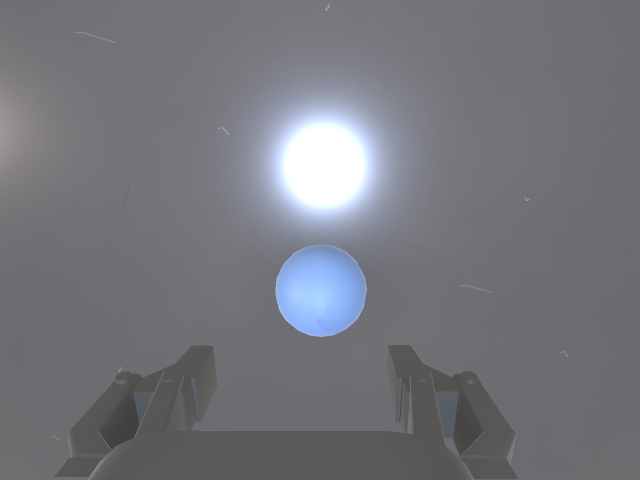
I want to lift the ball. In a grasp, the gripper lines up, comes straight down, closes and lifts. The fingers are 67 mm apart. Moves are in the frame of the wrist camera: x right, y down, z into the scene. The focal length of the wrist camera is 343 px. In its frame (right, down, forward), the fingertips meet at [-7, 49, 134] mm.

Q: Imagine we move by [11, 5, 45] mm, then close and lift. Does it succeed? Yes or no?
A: No

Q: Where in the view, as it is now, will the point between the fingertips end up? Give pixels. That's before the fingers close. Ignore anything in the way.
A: [326, 344]

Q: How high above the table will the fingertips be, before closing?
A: 34 mm
